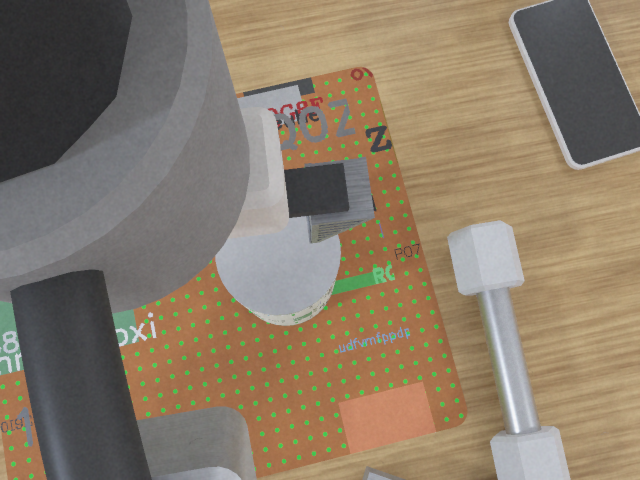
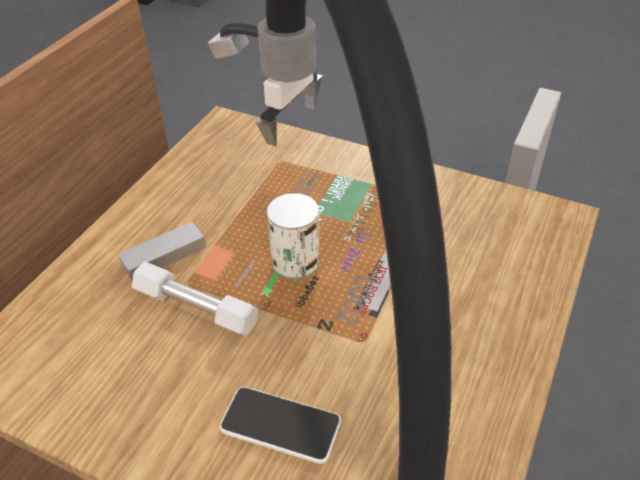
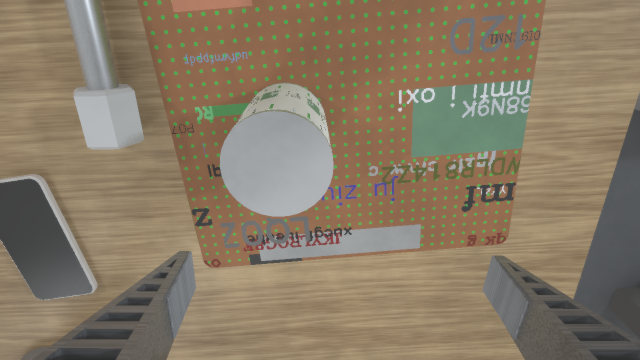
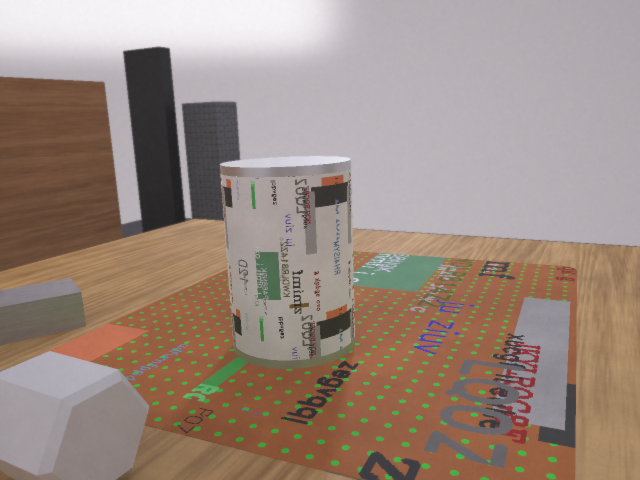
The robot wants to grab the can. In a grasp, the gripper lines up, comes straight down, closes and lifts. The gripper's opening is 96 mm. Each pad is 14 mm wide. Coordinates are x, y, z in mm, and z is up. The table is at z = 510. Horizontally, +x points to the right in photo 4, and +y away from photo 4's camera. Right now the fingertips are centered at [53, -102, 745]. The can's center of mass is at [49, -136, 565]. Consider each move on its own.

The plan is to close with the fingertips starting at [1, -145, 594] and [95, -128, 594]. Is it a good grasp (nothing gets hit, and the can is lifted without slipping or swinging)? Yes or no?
Yes

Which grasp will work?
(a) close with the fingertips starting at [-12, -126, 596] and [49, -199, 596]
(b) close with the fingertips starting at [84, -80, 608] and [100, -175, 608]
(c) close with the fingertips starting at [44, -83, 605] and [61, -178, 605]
(c)

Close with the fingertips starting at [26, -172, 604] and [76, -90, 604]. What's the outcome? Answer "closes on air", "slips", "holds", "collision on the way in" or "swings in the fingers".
holds

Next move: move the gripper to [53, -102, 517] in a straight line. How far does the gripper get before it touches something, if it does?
About 126 mm

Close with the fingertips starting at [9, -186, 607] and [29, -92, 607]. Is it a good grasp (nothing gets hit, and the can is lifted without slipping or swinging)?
No.

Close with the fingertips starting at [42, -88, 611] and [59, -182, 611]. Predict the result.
It's held firmly, and lifts cleanly.

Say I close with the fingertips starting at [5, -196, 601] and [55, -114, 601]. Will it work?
No.

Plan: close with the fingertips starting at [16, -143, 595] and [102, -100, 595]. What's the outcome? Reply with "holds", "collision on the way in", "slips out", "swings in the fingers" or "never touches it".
collision on the way in

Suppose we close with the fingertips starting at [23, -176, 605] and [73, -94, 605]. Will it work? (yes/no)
yes

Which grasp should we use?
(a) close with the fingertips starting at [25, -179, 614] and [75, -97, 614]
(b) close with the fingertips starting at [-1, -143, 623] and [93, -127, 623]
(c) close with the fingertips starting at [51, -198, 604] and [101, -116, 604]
(a)

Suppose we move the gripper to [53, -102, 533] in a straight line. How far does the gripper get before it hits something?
About 125 mm

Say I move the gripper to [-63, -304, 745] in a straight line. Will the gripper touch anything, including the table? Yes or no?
No
